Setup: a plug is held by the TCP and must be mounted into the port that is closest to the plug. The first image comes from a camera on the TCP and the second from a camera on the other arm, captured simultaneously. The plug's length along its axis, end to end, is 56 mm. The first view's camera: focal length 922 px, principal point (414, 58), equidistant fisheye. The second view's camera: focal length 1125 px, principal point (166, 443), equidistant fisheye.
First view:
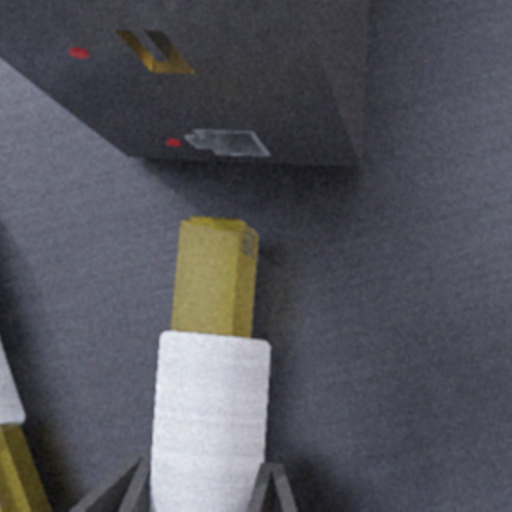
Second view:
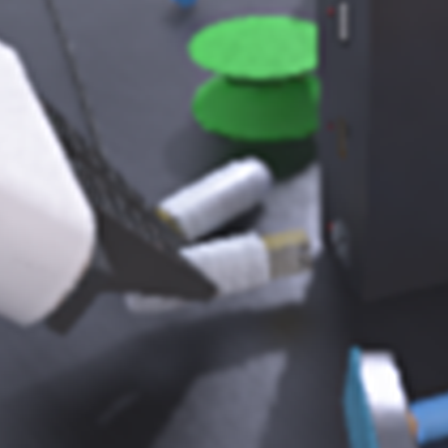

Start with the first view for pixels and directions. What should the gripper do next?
It's lined up and straight, so slide it straight in.
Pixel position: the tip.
(225, 224)
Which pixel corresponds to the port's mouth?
(233, 143)
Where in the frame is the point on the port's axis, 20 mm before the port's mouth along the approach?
(221, 290)
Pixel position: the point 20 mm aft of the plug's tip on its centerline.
(214, 375)
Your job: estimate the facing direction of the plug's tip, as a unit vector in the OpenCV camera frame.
[0.04, -0.94, 0.34]
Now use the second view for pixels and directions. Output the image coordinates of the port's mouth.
(341, 242)
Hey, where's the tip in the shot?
(307, 249)
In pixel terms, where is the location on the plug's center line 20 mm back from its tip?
(245, 263)
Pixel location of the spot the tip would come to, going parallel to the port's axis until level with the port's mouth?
(341, 241)
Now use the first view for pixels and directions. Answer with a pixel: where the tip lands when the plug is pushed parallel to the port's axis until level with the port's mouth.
(232, 143)
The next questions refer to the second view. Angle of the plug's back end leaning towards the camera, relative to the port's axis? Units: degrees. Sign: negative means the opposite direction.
-1
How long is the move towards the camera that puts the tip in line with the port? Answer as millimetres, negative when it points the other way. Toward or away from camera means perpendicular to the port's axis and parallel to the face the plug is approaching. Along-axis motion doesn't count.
0.1
